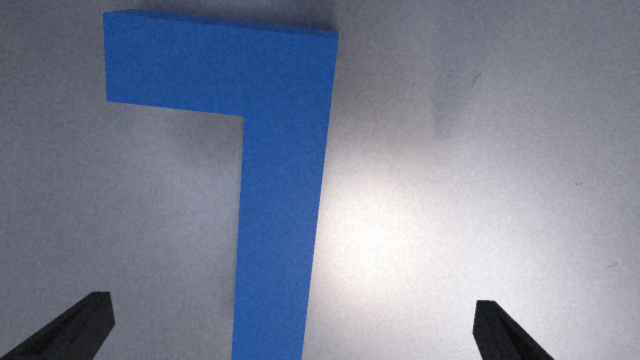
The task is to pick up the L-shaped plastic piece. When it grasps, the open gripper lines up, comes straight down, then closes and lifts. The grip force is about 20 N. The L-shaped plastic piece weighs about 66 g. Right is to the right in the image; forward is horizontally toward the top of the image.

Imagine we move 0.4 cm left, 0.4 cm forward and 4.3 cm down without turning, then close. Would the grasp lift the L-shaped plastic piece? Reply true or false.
true
